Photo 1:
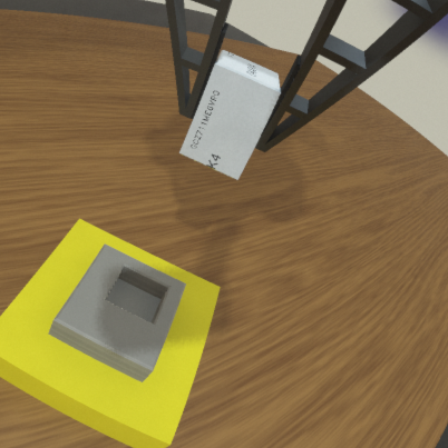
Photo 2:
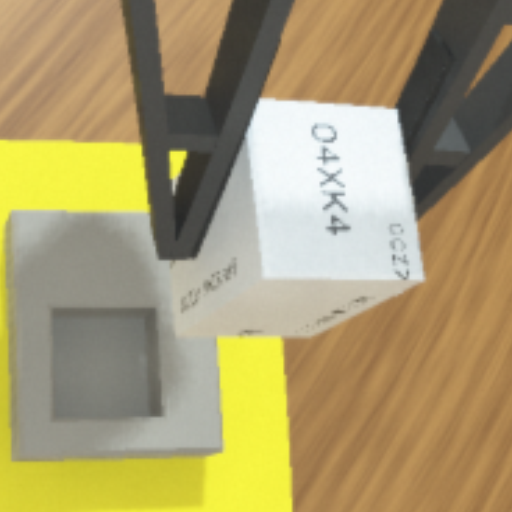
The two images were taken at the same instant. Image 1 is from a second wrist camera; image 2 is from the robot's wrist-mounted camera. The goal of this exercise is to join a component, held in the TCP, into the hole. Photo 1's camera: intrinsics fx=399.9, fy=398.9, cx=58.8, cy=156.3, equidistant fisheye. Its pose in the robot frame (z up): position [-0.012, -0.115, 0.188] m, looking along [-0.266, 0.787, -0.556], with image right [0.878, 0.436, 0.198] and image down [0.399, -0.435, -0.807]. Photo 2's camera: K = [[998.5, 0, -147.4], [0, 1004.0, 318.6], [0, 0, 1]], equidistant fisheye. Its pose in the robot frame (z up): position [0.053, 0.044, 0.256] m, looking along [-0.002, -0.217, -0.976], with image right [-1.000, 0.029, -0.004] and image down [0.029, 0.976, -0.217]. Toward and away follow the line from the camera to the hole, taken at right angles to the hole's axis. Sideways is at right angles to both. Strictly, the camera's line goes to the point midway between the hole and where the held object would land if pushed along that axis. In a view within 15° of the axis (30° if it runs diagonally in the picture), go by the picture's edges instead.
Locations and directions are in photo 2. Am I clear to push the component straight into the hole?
Yes. It's lined up and straight, so guide it straight in.

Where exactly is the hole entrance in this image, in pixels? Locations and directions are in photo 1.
(138, 292)

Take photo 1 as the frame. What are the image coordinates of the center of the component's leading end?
(212, 154)

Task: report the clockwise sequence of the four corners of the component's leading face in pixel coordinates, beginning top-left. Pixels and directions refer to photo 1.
(191, 131), (240, 153), (235, 179), (180, 154)

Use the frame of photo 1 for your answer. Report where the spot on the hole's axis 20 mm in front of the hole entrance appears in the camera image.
(154, 265)

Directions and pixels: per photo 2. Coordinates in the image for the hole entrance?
(108, 361)

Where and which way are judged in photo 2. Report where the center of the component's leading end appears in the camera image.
(237, 264)

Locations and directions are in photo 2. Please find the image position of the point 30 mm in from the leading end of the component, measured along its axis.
(329, 193)

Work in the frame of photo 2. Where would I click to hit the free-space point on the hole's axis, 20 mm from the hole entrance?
(132, 343)

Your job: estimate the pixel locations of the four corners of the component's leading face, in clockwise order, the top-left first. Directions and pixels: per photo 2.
(166, 196), (291, 200), (305, 333), (177, 334)

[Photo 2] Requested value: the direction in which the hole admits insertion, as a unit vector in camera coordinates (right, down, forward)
[0.00, 0.22, 0.98]

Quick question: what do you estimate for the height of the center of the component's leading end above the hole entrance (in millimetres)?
77.6 mm

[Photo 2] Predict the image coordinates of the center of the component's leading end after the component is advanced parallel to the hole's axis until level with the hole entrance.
(106, 362)

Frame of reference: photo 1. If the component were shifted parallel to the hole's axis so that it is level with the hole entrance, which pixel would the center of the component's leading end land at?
(139, 292)
